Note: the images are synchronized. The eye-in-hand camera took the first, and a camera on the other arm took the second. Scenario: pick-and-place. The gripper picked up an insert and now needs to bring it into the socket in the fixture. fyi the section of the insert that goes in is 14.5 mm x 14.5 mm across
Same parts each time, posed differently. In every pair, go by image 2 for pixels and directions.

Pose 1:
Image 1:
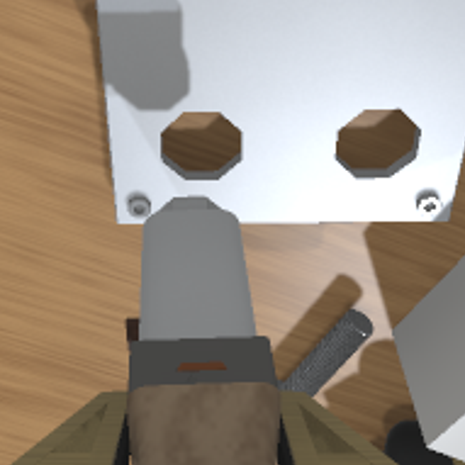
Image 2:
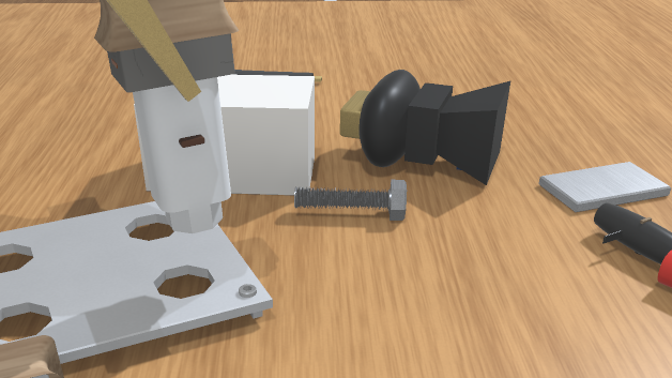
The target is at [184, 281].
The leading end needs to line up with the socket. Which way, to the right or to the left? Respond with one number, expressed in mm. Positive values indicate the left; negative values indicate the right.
5.0

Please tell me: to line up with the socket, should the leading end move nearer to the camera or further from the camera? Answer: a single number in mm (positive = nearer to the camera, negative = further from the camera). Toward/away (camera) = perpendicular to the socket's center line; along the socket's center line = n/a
-1.1

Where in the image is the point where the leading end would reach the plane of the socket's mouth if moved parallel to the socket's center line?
[201, 281]

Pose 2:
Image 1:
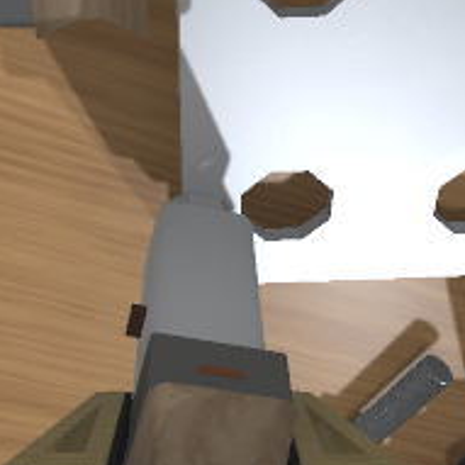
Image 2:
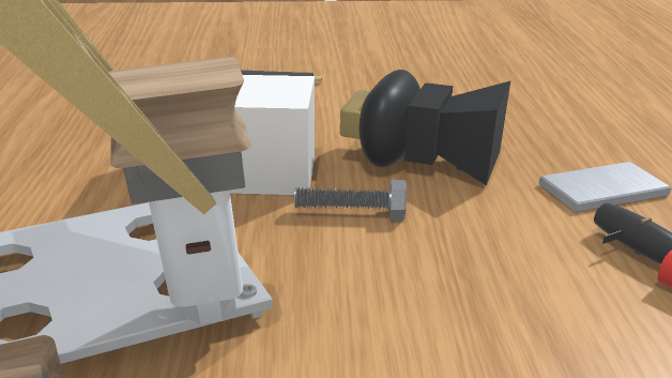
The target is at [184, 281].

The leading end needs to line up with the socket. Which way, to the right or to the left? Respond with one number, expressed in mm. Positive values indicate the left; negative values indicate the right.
6.2

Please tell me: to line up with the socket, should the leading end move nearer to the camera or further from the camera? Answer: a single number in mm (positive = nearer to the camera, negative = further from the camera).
-15.5

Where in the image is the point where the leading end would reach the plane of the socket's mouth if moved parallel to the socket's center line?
[209, 309]

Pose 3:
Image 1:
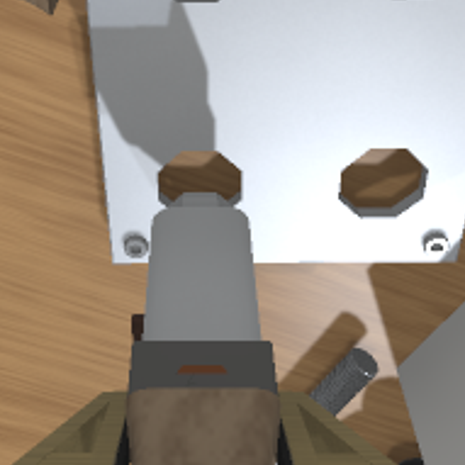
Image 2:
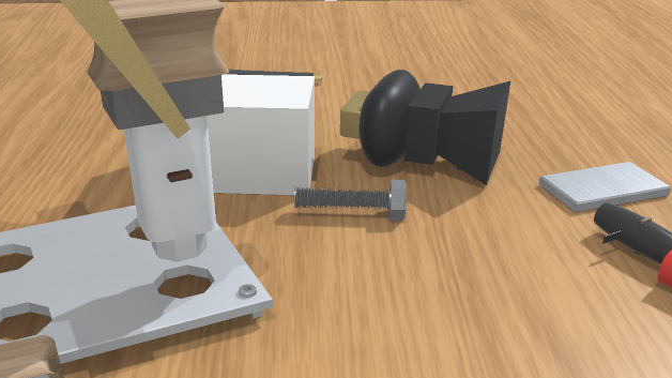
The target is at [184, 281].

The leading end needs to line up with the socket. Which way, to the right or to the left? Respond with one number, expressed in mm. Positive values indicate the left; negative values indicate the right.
0.0

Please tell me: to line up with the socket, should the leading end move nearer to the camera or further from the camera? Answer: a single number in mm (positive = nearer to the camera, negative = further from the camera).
0.0

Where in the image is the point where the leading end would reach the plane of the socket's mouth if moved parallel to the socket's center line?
[184, 281]

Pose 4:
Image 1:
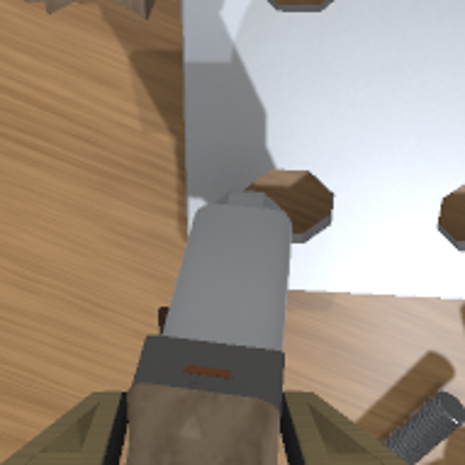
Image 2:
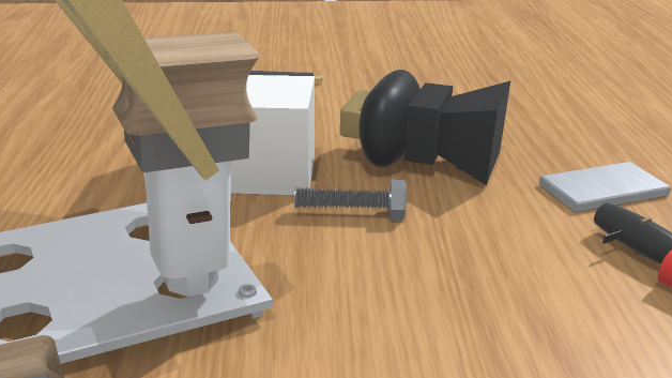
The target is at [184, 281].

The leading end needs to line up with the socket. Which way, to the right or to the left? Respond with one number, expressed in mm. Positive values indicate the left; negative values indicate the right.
1.8

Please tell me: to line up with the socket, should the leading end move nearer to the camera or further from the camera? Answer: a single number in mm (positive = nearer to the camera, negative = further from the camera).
-7.2

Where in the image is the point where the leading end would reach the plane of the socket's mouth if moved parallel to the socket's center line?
[192, 294]
